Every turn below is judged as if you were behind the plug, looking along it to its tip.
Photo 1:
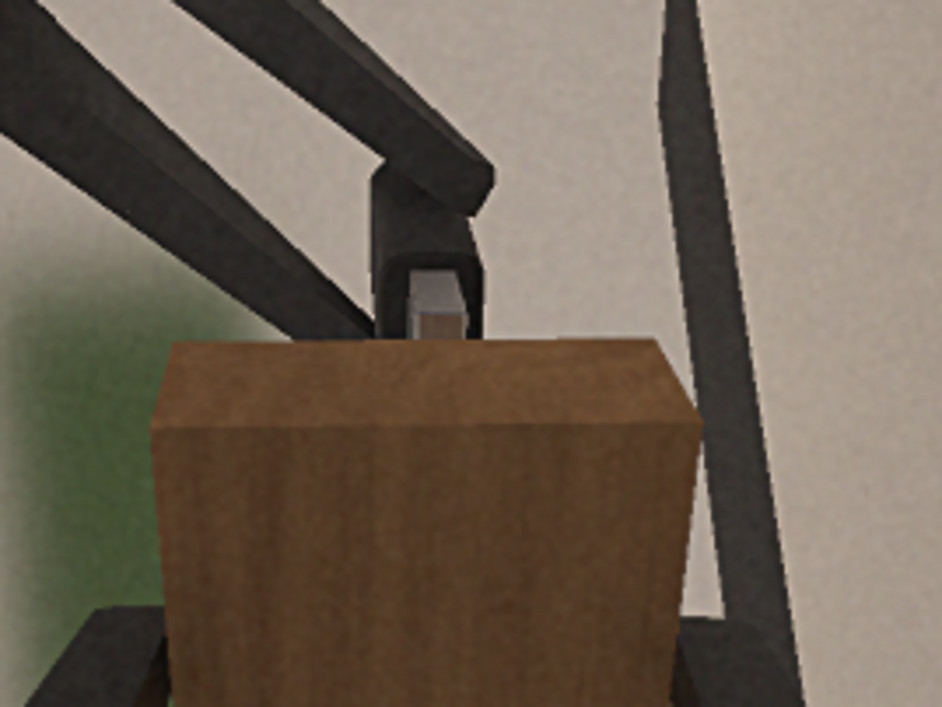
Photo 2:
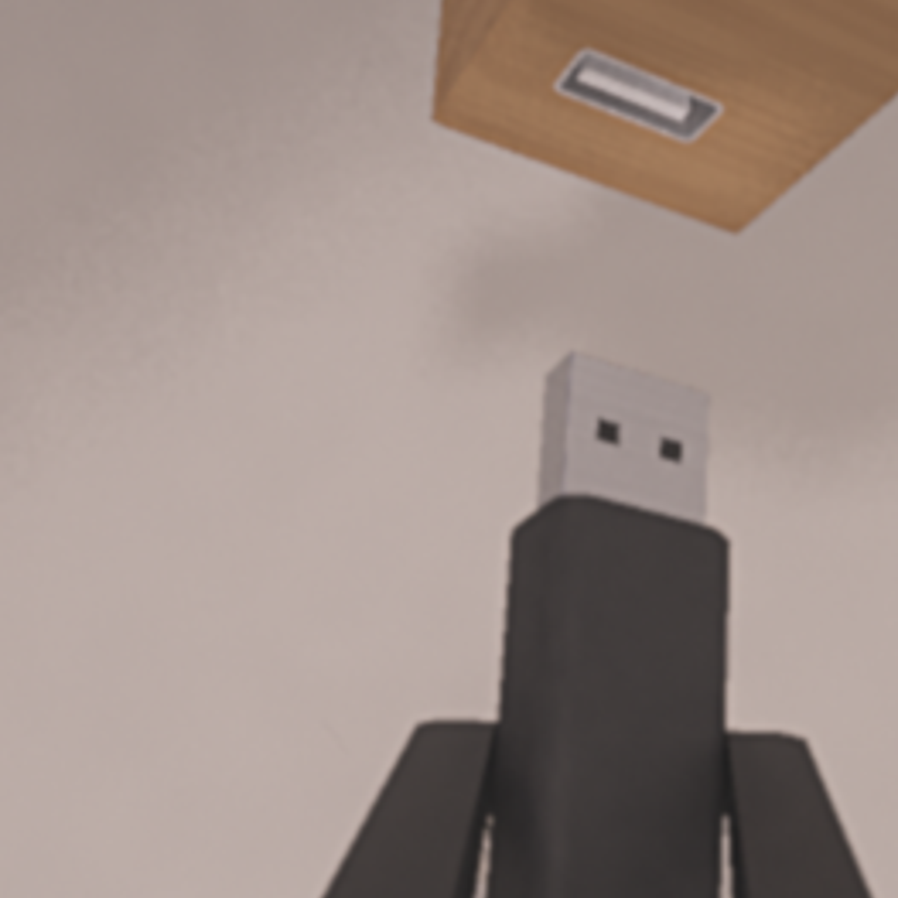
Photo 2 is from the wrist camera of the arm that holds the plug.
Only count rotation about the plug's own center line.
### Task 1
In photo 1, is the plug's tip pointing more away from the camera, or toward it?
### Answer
toward
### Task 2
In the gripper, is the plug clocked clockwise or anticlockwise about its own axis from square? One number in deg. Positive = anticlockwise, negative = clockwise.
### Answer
-28.9
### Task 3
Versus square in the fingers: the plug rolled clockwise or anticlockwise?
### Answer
clockwise
